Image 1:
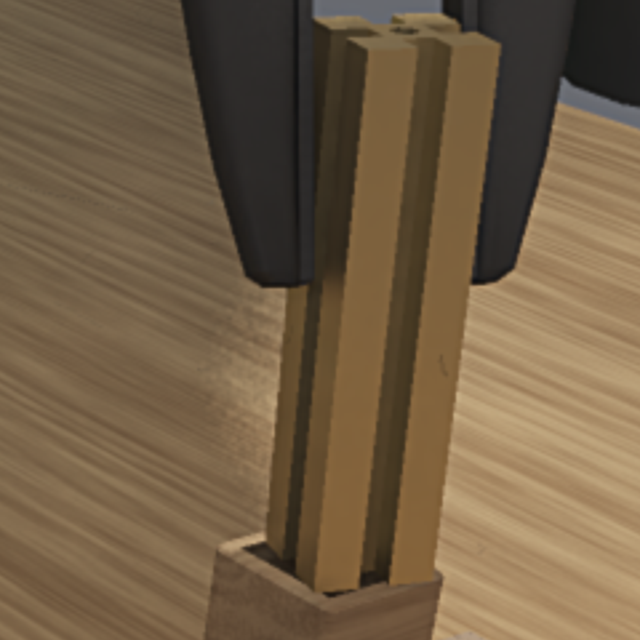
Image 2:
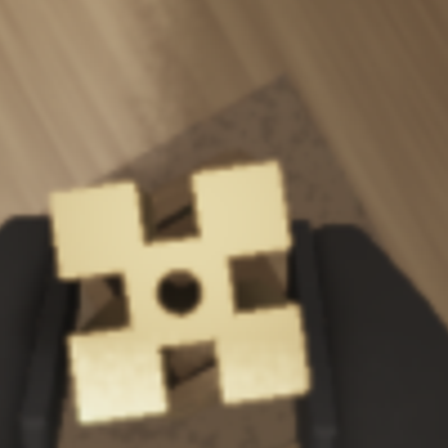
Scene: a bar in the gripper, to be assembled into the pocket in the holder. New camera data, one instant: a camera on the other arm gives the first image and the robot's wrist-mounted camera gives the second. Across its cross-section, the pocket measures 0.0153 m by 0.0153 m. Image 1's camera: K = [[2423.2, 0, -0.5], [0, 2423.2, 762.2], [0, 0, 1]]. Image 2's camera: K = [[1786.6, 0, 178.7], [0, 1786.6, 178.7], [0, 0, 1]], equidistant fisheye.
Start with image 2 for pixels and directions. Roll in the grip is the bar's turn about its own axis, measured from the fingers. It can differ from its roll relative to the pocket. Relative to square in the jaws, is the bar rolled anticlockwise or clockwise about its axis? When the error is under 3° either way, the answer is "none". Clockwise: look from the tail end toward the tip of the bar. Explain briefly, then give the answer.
Across its tip, its midline runs from [107, 279] to [256, 258]
Square in the fingers, that would run from [106, 266] to [256, 271]
So it's rolled about 10° anticlockwise
Answer: anticlockwise
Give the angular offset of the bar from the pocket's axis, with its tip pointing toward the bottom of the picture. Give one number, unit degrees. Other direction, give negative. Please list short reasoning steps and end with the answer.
Tip at [181, 269]
50 mm back along its center line: [180, 286]
If it were straight, that would be at [143, 272]
The difference has a component of 13.6 px toward the bottom of the picture
At about 13.95 px/mm, that's 13.6 / 13.95 = 1.0 mm
Its tail end leans asin(1.0 / 50) = 1° that way, so its tip points toward the top of the picture
Answer: -1
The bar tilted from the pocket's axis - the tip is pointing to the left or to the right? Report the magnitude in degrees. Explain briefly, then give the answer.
Tip at [181, 269]
50 mm back along its center line: [180, 286]
If it were straight, that would be at [143, 272]
The difference has a component of 36.7 px to the right
At about 13.93 px/mm, that's 36.7 / 13.93 = 2.6 mm
Its tail end leans asin(2.6 / 50) = 3° that way, so its tip points to the left
Answer: 3° left
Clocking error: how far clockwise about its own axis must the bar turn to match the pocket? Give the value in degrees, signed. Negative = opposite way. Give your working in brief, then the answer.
Across its tip, its midline runs from [107, 279] to [256, 258]
Matched to the pocket, that would run from [116, 305] to [247, 231]
So it's rolled about 22° clockwise
Answer: -22
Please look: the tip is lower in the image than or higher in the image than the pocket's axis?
higher
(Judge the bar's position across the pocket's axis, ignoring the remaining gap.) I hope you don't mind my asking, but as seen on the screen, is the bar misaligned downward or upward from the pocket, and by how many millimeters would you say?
Upward, 1.9 mm
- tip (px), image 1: [347, 560]
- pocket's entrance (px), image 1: [330, 559]
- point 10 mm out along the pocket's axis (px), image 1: [343, 481]
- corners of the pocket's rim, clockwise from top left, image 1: [239, 547], [330, 522], [421, 570], [330, 598]
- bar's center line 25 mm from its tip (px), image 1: [369, 359]
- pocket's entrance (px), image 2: [196, 288]
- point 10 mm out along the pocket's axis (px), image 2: [191, 289]
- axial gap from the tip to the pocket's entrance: 0.7 mm
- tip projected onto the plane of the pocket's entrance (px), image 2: [181, 269]
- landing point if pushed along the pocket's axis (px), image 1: [346, 566]
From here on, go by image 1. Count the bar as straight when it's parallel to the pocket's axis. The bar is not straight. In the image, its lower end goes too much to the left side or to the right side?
right
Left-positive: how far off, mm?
-2.0 mm
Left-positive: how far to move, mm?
2.0 mm
